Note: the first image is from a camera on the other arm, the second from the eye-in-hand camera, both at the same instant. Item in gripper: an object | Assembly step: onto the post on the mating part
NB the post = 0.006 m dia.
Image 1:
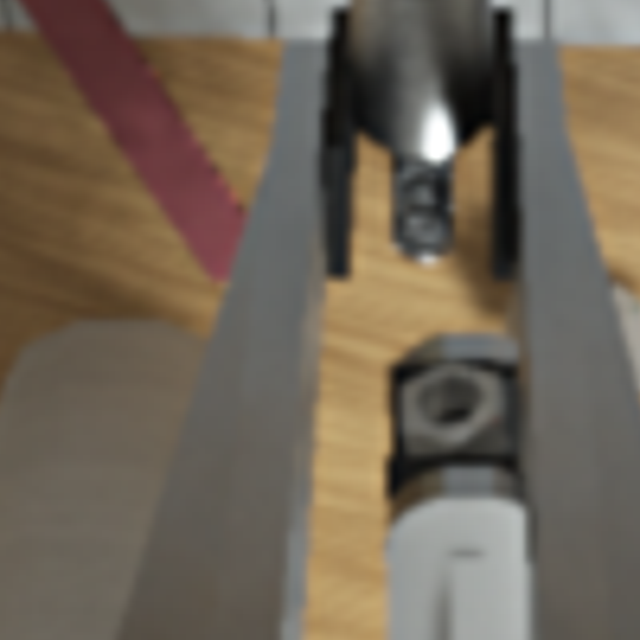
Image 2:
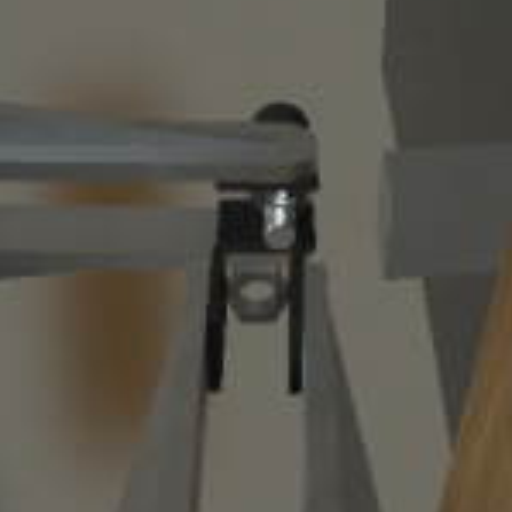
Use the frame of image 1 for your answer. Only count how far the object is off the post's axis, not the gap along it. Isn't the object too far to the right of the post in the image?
Yes
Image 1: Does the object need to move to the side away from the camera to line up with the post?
Yes
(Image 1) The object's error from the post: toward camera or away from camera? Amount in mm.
Toward camera, 3.8 mm.
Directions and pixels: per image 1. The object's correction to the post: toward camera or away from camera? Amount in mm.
Away from camera, 3.8 mm.
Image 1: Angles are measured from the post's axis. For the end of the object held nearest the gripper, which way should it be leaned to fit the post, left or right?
left
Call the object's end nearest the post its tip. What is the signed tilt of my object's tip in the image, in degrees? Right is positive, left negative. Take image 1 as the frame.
-9°
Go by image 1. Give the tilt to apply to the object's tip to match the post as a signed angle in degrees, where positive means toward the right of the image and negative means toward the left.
+9°
